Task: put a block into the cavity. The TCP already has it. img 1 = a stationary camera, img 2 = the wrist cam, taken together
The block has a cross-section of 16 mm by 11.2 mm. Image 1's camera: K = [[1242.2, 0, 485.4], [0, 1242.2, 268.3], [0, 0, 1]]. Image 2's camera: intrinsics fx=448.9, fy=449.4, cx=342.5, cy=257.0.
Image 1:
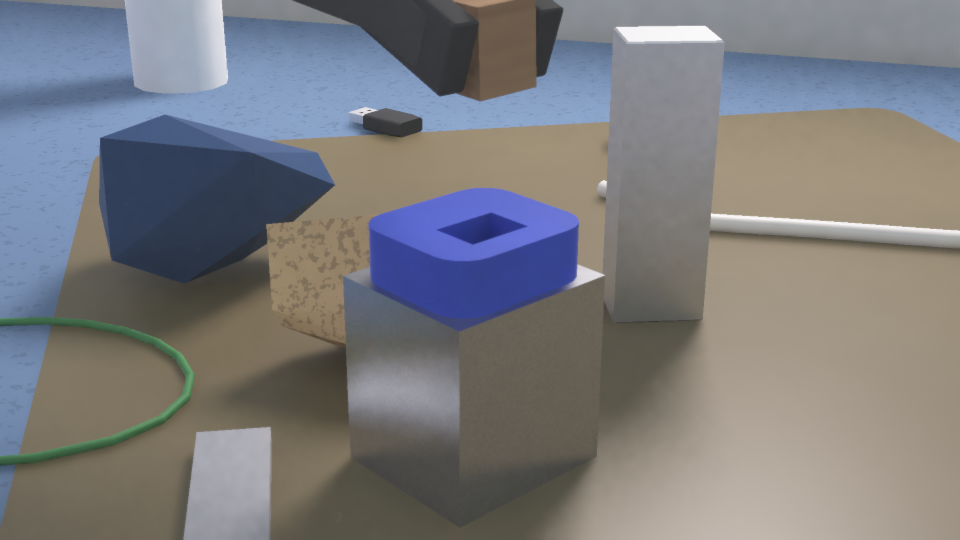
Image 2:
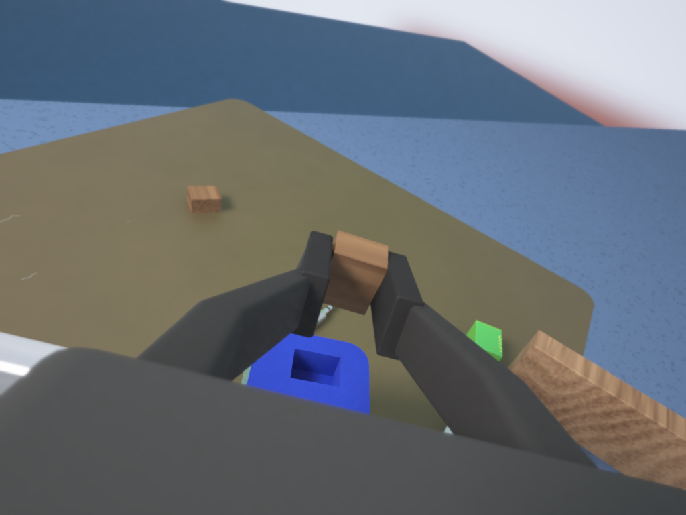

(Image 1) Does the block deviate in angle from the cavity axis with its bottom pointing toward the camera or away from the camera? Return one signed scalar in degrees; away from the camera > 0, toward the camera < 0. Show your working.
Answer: If it were straight, the block would be seen about 76° from end-on
It's seen about 74° from end-on
Its back end leans 76 - 74 = 2° toward the camera, so its bottom points away from the camera
=> 2
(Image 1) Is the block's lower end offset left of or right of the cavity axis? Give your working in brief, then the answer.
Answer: Bottom at x=492, y=89, cavity at x=482, y=228
Gap along the axis ≈ 33.8 mm
Pushed straight in, it lands at x=491, y=232
Its miss has a component of 9.2 px right
Scale that way ≈ 4.3 px/mm
Offset = 9.2 / 4.3 = 2.1 mm
=> right
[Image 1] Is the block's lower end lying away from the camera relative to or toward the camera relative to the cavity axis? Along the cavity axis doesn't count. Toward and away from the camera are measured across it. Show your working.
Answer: Image 1: bottom at x=492, y=89, cavity at x=482, y=228
Image 2: bottom at x=341, y=296, cavity at x=316, y=367
Let g be the gap along the axis, d the offset away from image 1's camera, and s the offset to the right in image 1
s ≈ 2.1 mm
In image 1 it looks 30.6 mm out along the axis: 0.94 g + 0.35 d = 30.6
In image 2 it looks 23.3 mm out along the axis: 0.61 g - 0.68 d + 0.4 s = 23.3
Solving: g = 33.6 mm, d = -2.9 mm
=> toward
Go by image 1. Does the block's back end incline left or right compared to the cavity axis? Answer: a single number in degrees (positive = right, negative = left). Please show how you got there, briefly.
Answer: Bottom at x=492, y=89
10 mm back along its center line: x=491, y=44
If it were straight, that would be at x=492, y=44
The difference has a component of 1.4 px left
At about 4.59 px/mm, that's 1.4 / 4.59 = 0.3 mm
Its back end leans asin(0.3 / 10) = 2° that way, so its bottom points right
=> -2
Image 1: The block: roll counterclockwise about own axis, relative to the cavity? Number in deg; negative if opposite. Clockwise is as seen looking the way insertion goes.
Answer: -3
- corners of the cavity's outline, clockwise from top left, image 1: x=435, y=229, x=491, y=212, x=528, y=226, x=472, y=244
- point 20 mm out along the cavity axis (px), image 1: x=482, y=145
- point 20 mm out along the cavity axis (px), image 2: x=330, y=331
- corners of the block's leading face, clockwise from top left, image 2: x=320, y=277, x=366, y=291, x=364, y=315, x=315, y=301
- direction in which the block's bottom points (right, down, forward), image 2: [-0.30, 0.73, 0.61]
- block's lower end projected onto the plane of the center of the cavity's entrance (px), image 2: x=317, y=359
